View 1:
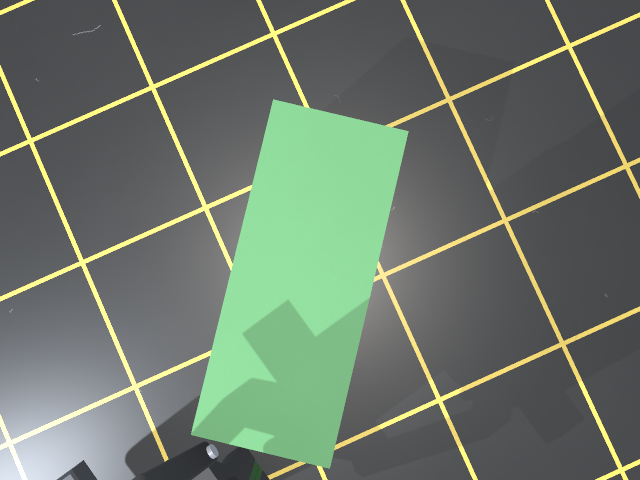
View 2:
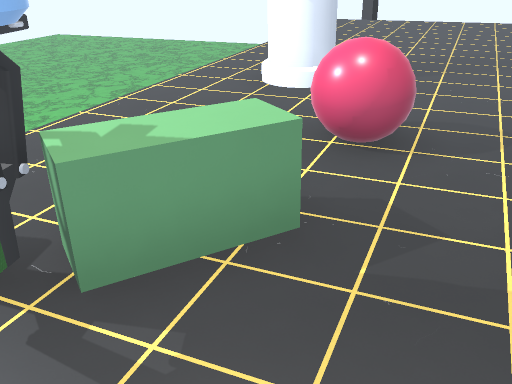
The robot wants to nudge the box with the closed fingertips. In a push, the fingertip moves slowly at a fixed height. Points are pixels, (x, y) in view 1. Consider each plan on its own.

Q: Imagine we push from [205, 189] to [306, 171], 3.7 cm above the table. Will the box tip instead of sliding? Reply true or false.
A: false

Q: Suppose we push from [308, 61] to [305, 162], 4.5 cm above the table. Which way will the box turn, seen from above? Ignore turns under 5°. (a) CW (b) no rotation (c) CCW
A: b
